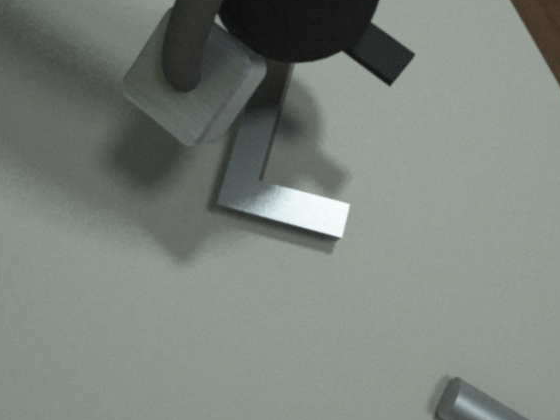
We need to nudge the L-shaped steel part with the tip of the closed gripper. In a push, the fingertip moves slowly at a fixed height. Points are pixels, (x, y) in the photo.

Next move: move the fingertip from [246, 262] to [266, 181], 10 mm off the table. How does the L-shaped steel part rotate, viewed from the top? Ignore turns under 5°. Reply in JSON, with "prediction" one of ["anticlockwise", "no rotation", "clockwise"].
{"prediction": "no rotation"}

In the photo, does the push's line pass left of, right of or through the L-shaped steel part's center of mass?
Through it

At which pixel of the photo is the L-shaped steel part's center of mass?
[272, 153]
